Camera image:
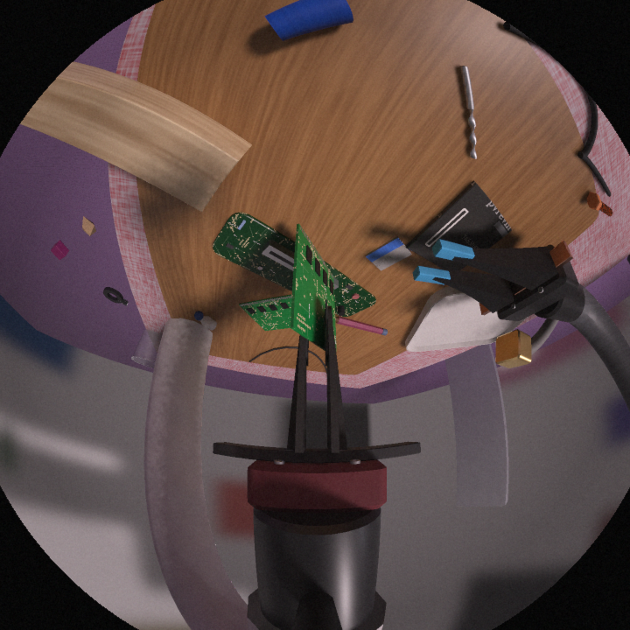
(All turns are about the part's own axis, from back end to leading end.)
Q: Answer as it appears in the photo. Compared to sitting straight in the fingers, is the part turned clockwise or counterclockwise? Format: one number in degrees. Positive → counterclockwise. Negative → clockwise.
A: 23.0
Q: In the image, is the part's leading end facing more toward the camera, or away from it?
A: away
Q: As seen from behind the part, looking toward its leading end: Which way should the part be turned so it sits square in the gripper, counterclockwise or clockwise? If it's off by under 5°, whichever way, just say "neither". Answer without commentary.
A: clockwise
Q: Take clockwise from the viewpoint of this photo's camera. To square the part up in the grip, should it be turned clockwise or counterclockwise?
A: clockwise
